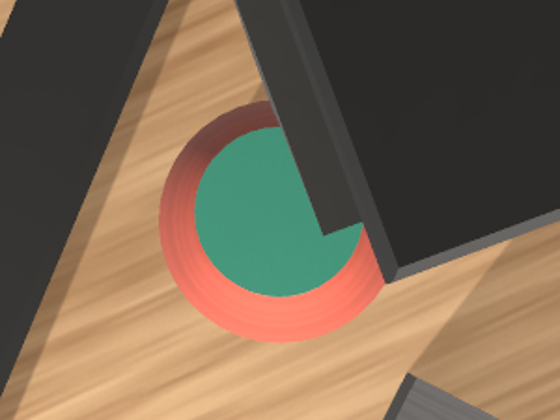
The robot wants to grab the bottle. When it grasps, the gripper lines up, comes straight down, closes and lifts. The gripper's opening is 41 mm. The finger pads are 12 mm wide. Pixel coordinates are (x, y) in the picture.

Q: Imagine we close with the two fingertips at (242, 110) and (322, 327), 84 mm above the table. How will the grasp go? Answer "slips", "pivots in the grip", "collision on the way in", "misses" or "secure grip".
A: secure grip
